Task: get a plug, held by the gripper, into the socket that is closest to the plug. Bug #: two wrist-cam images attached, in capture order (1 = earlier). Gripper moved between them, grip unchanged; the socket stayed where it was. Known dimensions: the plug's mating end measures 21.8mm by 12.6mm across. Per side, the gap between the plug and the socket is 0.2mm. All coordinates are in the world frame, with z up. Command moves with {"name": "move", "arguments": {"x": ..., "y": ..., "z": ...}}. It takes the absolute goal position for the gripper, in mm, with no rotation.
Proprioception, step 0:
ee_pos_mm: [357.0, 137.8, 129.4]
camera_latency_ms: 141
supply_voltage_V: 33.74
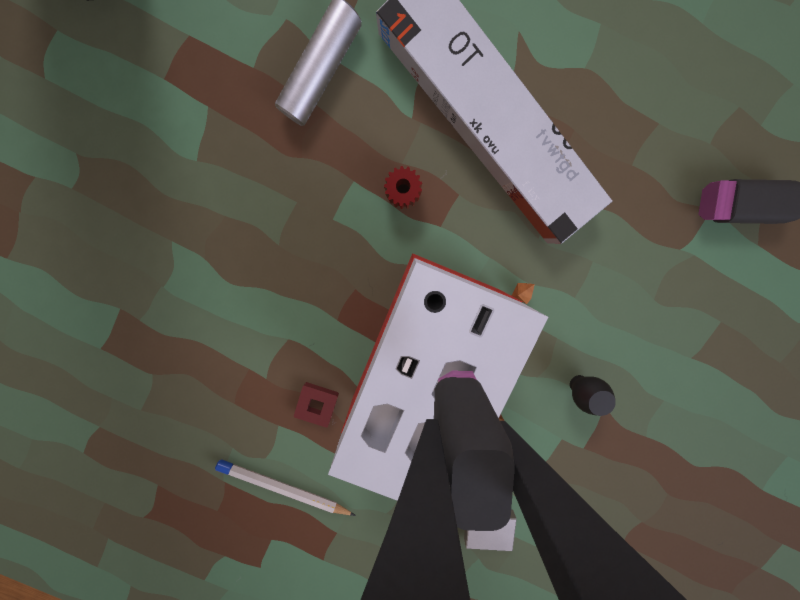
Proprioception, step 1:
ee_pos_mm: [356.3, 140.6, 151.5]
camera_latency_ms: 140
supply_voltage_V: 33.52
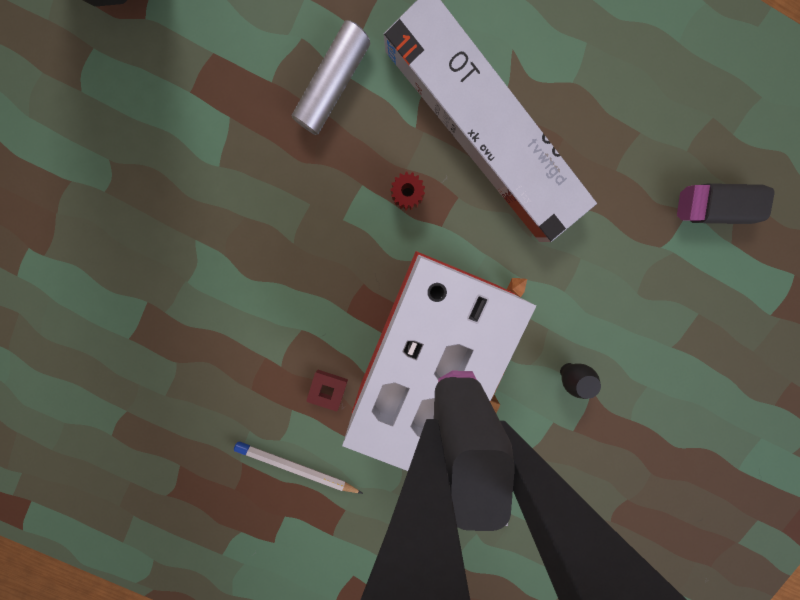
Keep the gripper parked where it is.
{"name": "move", "arguments": {"x": 356.3, "y": 140.6, "z": 151.5}}
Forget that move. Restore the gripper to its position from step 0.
{"name": "move", "arguments": {"x": 357.0, "y": 137.8, "z": 129.4}}
